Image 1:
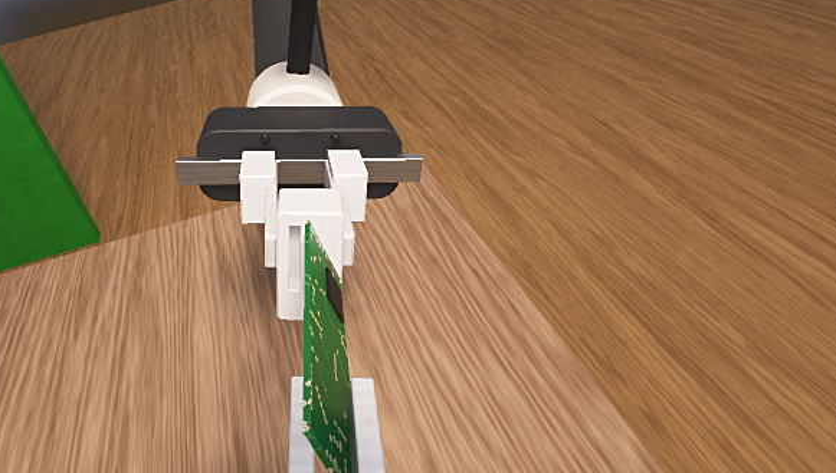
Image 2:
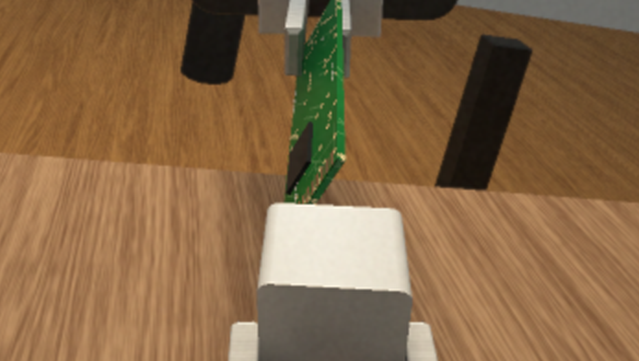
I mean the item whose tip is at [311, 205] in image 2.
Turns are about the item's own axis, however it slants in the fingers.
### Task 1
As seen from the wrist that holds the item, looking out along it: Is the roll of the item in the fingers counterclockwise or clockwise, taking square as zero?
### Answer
Counterclockwise

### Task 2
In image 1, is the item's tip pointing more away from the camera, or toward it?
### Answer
Away
